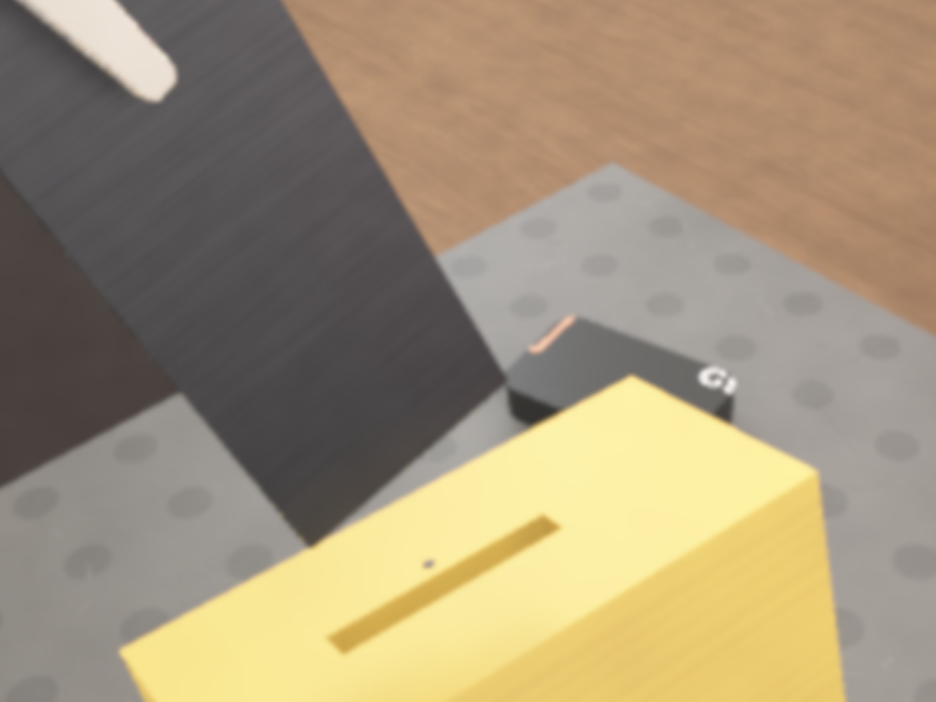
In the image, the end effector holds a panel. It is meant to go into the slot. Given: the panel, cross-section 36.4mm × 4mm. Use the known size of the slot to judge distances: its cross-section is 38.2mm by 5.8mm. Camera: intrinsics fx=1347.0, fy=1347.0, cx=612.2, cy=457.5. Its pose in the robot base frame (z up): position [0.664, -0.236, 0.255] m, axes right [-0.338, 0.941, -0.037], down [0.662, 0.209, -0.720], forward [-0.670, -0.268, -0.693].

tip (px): (406, 459)
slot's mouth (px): (448, 580)
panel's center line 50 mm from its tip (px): (203, 168)
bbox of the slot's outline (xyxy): [325, 513, 563, 655]
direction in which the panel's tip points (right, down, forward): [0.38, 0.68, 0.63]
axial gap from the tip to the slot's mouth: 20.5 mm
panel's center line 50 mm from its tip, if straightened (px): (298, 116)
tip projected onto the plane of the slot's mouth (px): (443, 573)
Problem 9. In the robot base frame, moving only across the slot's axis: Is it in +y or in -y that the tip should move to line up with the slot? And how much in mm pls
+y, 1.5 mm
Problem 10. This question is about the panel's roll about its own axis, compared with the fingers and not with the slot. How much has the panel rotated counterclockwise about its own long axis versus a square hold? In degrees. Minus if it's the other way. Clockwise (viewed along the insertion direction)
0
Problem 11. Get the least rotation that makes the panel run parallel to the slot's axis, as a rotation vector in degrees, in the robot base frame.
[-8, -12, -4]
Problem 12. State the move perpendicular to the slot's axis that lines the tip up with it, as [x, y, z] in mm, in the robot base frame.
[1.5, 1.5, 0.5]
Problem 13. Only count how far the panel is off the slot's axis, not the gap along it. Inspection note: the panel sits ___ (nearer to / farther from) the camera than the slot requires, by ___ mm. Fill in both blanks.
Farther from, 2.2 mm
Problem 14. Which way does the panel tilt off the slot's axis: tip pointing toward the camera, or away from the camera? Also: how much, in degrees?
away, 5°
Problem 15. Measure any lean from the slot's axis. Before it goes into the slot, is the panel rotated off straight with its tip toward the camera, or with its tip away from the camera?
It's rotated with its tip away from the camera.
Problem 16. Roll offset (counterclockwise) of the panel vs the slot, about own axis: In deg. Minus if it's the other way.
0
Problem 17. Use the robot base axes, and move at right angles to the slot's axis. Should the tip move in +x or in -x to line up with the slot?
+x
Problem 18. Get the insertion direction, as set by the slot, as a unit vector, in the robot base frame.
[0.13, 0.20, -0.97]
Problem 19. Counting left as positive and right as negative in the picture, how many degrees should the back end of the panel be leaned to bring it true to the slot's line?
-14°
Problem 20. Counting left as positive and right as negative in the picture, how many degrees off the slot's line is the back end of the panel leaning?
14°
